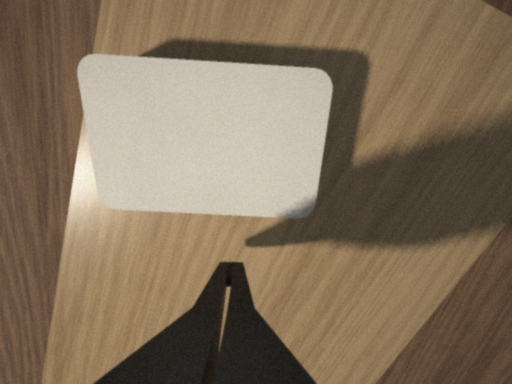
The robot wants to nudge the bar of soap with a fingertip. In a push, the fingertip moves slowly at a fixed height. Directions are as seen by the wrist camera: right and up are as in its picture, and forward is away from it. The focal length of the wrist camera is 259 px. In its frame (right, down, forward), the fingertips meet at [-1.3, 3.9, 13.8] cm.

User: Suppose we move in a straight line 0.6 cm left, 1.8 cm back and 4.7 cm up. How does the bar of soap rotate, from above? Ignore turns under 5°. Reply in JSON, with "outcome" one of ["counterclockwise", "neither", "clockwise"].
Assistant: {"outcome": "neither"}
